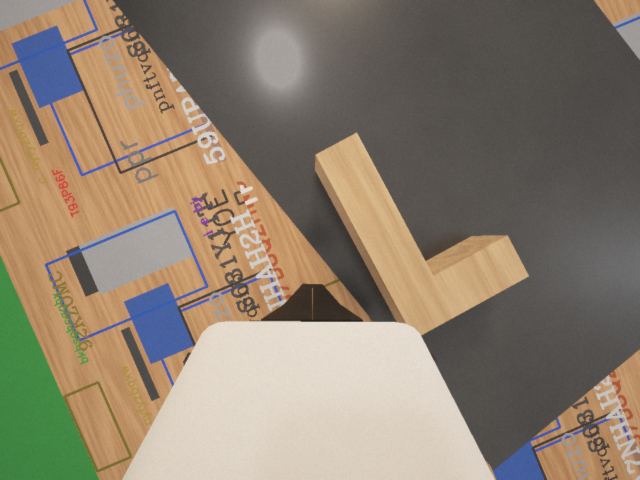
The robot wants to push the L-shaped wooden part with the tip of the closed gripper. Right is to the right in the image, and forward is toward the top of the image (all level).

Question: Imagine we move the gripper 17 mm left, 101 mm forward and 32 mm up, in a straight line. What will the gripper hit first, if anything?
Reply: Nothing
